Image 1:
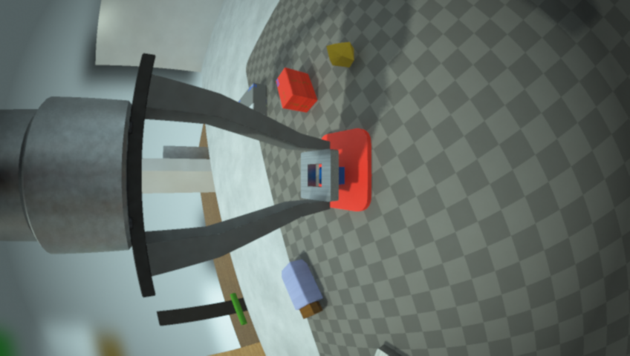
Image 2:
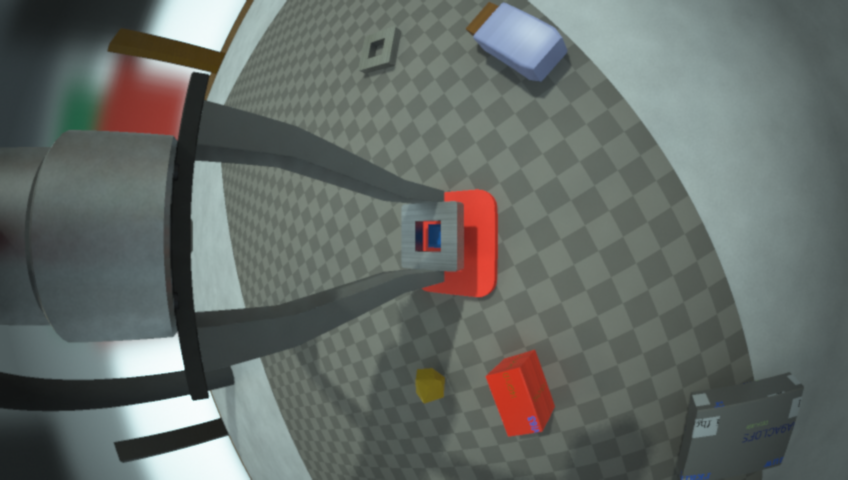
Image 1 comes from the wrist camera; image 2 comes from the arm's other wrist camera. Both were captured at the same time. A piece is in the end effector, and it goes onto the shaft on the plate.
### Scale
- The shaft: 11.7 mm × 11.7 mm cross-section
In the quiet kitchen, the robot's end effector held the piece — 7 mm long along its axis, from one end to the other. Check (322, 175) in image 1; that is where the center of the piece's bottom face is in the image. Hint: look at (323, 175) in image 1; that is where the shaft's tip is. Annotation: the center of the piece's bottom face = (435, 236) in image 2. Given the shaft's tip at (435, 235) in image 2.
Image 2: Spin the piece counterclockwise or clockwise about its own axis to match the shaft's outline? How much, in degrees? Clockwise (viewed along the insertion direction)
0°
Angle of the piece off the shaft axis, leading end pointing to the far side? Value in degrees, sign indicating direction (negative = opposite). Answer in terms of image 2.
0
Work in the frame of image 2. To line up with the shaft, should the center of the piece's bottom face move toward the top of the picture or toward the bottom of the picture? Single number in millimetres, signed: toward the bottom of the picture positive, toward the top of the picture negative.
-0.3
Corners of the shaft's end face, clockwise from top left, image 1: (319, 169), (327, 169), (327, 182), (319, 182)
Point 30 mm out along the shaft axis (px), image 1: (282, 175)
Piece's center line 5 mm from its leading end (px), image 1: (316, 175)
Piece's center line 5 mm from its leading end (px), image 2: (429, 236)
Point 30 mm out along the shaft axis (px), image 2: (395, 235)
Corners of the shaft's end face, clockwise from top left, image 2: (428, 227), (443, 226), (443, 244), (428, 244)
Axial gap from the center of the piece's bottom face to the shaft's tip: 0.2 mm
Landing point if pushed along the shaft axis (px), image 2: (435, 236)
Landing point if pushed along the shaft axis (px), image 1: (323, 175)
